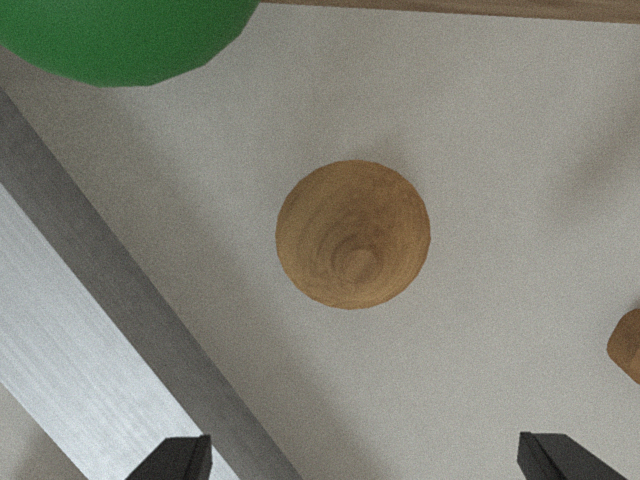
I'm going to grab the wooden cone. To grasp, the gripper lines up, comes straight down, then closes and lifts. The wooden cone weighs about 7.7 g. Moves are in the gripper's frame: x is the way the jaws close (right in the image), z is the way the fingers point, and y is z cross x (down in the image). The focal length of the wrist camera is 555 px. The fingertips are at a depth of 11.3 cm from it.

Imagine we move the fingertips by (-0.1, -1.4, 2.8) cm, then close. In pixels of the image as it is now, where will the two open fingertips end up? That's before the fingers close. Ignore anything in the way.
(225, 326) and (479, 324)

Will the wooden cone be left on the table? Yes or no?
Yes
